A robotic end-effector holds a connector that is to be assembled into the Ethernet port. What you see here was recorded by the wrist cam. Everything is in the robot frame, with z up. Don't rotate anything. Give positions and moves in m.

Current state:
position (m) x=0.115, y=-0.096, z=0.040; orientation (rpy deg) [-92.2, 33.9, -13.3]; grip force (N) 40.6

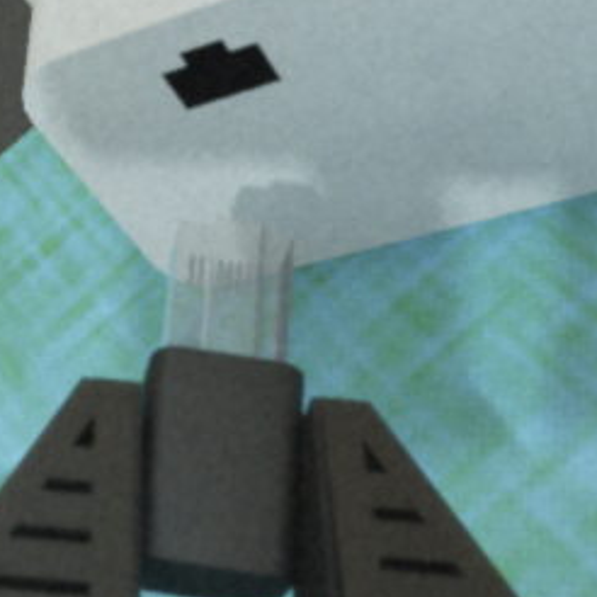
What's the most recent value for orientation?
[-92.2, 33.9, -13.3]

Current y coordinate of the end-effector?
-0.096 m
